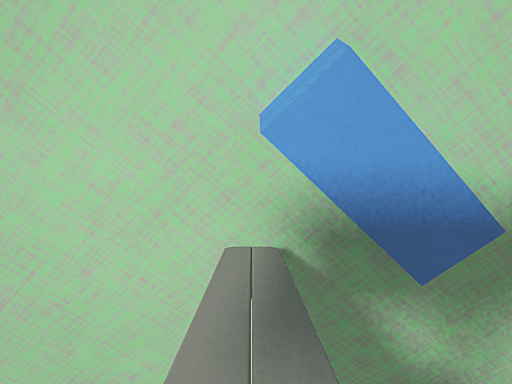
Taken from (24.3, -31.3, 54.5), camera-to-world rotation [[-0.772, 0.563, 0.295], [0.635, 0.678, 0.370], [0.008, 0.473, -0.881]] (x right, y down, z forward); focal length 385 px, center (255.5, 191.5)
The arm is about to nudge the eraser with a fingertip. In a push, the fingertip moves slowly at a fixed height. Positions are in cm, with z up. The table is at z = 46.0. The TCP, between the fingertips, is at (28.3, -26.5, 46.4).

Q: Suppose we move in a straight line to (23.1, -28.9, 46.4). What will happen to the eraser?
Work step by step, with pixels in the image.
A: The push goes from (251, 254) to (376, 43).
In the image, it goes mostly up.
The center of mass is at (383, 173). Projected to the push's height, it's at (380, 170).
The push's line passes left of the center of mass.
Pushing up, left of the center of mass, turns it clockwise.
Answer: It slides, and turns clockwise by about 50° (seen from above).
